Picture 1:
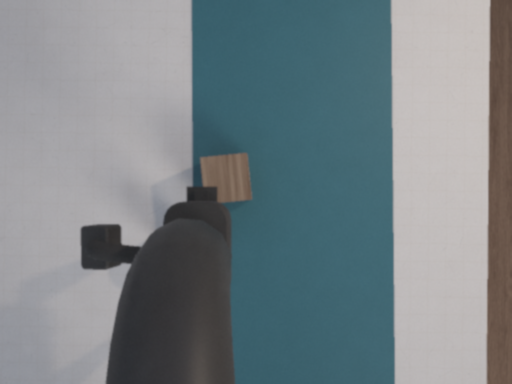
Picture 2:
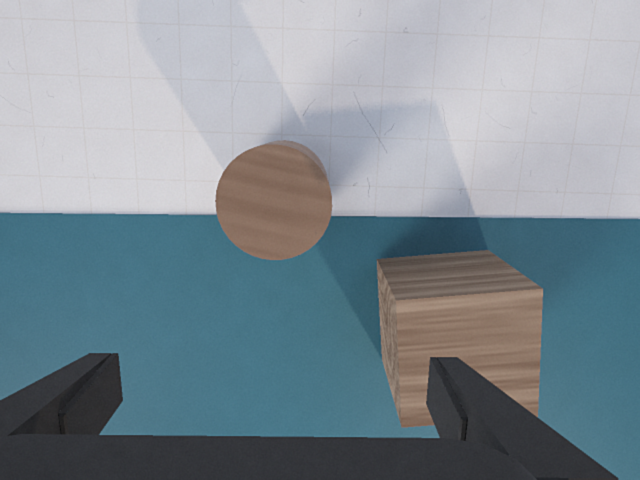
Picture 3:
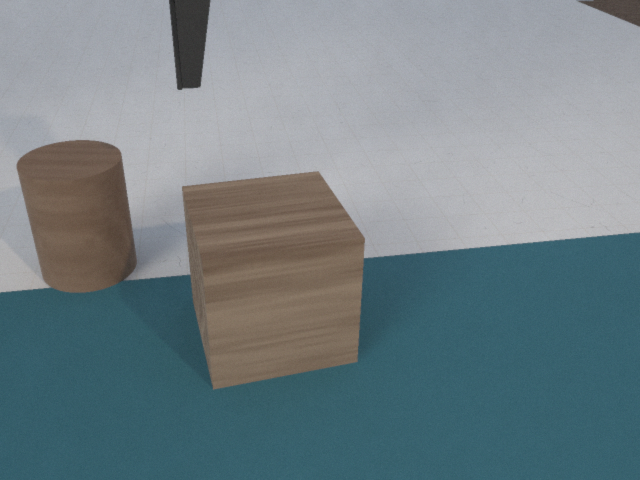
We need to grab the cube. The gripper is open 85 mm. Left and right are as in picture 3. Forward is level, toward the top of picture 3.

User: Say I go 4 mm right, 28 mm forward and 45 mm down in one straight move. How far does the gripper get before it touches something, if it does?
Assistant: All the way
